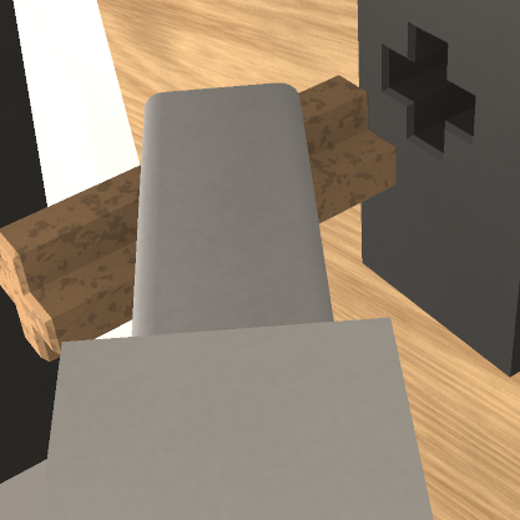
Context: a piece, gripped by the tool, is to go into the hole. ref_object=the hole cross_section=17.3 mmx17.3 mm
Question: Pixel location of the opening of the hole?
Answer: (426, 93)
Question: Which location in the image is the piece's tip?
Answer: (358, 136)
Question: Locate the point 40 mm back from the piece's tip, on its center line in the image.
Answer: (91, 265)
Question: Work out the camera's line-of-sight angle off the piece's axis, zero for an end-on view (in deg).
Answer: 59°
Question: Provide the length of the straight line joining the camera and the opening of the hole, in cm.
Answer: 15.5 cm
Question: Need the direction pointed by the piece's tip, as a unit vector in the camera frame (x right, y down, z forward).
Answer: [0.83, -0.42, 0.37]
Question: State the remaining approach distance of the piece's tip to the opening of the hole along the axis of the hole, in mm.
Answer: 13.6 mm
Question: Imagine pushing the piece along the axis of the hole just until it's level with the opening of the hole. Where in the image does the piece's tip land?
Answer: (436, 99)
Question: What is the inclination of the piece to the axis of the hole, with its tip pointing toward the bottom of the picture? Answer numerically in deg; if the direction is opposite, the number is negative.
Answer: -1
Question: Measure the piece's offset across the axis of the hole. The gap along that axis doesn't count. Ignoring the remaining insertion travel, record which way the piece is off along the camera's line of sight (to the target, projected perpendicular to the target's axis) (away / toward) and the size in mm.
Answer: Toward, 1.7 mm
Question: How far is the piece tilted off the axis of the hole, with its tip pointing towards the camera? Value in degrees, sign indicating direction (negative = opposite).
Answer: 1
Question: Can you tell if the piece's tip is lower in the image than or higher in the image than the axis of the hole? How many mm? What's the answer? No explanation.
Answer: Lower, 1.4 mm
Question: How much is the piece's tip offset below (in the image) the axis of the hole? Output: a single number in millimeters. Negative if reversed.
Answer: 1.4
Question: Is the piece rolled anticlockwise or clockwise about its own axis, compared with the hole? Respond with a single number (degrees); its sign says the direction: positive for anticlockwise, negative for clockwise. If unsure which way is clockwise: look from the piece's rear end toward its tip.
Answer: -1
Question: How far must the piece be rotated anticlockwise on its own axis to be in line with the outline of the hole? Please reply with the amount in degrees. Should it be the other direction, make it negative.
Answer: 1
